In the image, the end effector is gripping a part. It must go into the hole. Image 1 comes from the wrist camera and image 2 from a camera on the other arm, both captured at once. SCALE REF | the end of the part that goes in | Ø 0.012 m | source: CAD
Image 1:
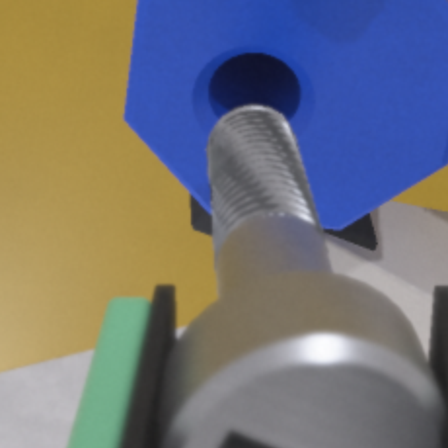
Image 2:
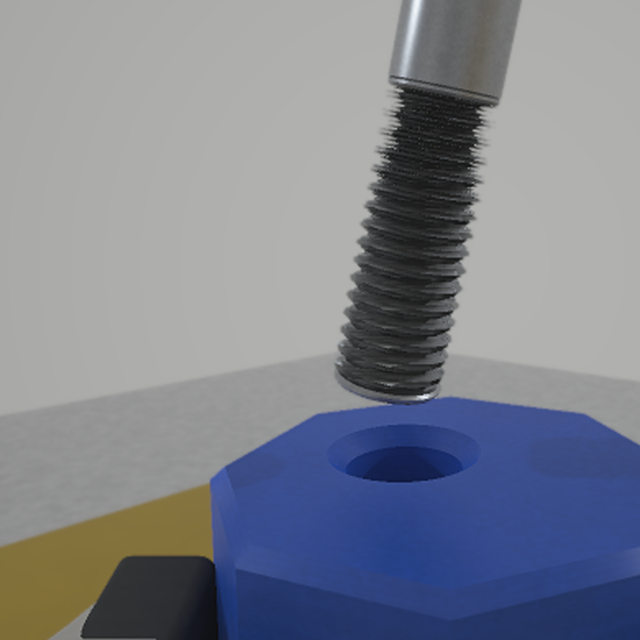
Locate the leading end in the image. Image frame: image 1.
(251, 145)
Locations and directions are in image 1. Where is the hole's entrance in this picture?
(253, 101)
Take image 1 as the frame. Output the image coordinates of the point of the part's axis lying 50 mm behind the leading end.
(290, 369)
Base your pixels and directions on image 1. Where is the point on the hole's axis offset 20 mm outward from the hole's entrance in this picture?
(243, 182)
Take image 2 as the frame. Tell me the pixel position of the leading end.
(386, 384)
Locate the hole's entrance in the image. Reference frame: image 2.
(404, 450)
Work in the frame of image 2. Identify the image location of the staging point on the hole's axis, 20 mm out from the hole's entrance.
(402, 272)
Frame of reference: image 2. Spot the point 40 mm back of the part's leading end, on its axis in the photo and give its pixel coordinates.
(460, 5)
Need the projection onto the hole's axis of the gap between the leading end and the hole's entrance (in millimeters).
7.9 mm
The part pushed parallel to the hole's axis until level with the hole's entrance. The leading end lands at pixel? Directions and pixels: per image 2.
(387, 455)
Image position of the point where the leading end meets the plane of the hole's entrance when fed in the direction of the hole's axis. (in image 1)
(255, 114)
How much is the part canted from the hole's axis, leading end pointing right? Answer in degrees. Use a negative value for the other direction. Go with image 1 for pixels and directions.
-7
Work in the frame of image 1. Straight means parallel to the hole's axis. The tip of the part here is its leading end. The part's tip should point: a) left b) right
b
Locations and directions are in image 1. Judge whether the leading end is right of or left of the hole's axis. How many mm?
right, 0.4 mm
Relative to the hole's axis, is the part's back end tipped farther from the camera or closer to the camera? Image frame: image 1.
closer
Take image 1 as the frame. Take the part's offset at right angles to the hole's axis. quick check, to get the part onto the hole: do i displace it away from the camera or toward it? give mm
toward the camera, 2.2 mm
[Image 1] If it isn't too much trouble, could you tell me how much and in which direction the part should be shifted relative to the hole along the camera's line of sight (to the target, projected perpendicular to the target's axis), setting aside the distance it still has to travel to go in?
2.2 mm toward the camera
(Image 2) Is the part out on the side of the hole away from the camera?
No
